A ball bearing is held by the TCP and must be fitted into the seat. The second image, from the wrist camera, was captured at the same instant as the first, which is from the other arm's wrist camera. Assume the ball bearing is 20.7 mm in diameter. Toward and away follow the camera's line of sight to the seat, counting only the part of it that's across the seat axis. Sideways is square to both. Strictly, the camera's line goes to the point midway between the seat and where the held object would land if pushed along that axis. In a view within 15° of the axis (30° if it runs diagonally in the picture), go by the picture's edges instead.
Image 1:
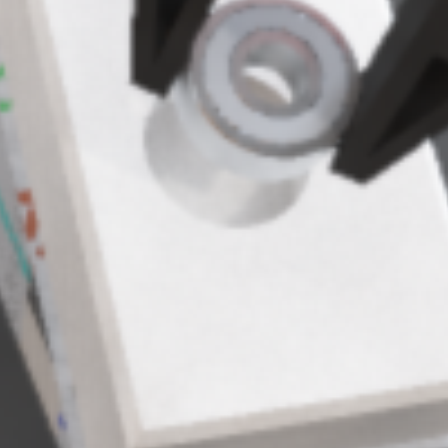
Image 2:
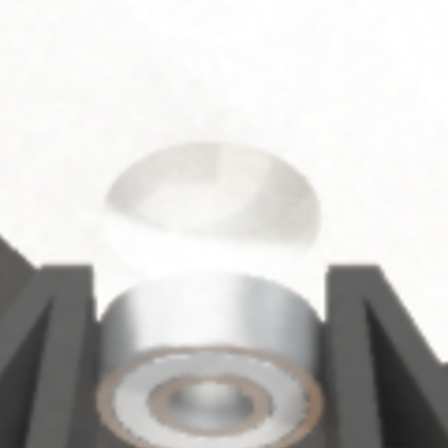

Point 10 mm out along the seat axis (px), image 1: (250, 111)
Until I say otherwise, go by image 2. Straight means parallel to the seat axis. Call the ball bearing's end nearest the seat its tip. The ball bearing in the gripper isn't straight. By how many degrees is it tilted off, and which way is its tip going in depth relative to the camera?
4.3°, tip toward the camera
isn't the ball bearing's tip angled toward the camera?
yes
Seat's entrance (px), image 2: (212, 219)
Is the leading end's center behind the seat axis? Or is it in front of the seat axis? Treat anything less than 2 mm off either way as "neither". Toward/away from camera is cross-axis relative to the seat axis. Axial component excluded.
neither
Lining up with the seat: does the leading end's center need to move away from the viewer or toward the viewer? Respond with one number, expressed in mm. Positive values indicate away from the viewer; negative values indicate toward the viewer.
-0.3
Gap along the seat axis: 14.2 mm
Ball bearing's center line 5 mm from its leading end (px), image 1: (270, 81)
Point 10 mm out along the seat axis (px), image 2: (210, 298)
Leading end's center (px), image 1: (259, 98)
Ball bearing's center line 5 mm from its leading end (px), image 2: (210, 381)
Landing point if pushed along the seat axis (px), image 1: (228, 149)
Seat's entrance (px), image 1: (228, 147)
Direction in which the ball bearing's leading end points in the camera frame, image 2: [0.00, -0.74, 0.67]
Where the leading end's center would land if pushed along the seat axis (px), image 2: (213, 220)
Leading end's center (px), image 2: (210, 335)
